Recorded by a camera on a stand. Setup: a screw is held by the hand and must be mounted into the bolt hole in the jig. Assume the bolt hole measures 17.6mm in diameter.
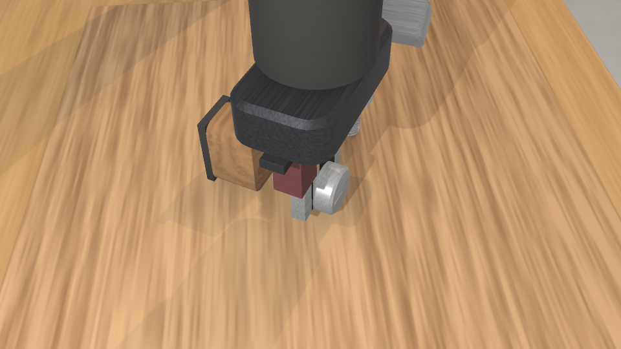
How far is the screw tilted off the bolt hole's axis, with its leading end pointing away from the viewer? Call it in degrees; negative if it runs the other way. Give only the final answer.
0

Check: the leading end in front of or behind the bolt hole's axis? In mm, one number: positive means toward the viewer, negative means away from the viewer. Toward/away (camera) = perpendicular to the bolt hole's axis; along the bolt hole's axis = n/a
2
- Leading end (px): [277, 169]
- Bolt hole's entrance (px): [264, 163]
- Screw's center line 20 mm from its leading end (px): [306, 179]
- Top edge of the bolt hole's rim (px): [269, 150]
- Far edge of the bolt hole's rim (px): [269, 165]
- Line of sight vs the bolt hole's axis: 68°
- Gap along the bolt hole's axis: 10 mm
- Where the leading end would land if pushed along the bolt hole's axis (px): [263, 165]
